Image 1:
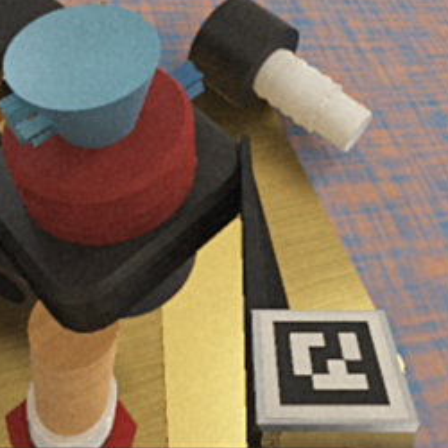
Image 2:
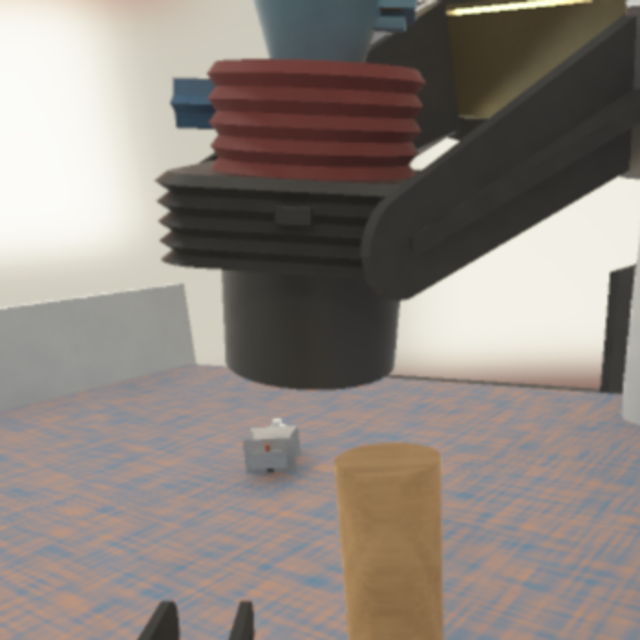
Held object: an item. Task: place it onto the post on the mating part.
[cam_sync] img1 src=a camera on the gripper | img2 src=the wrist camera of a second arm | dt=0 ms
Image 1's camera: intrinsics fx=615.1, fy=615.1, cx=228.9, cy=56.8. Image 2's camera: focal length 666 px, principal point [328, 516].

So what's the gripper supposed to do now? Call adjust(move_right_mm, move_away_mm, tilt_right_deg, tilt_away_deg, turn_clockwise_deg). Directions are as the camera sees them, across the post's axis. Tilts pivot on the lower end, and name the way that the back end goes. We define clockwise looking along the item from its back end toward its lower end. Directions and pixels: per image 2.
adjust(14.7, -2.2, -7, 8, 0)
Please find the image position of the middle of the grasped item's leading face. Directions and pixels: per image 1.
[127, 249]
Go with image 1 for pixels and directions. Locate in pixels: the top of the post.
[74, 323]
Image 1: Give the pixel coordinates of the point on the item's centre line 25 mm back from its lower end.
[114, 191]
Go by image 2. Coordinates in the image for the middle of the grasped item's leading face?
[310, 361]
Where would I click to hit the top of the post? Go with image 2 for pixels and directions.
[387, 458]
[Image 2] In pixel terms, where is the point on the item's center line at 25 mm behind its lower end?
[313, 230]
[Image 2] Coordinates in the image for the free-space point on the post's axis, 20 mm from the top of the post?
[382, 364]
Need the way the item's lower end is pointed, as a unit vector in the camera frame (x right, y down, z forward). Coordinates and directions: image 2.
[-0.04, 0.86, 0.52]
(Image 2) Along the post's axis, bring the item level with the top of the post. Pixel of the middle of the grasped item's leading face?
[319, 459]
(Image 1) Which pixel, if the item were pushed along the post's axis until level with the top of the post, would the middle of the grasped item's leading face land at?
[122, 289]
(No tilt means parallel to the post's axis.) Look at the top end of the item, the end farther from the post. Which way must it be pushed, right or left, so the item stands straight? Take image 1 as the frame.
Right
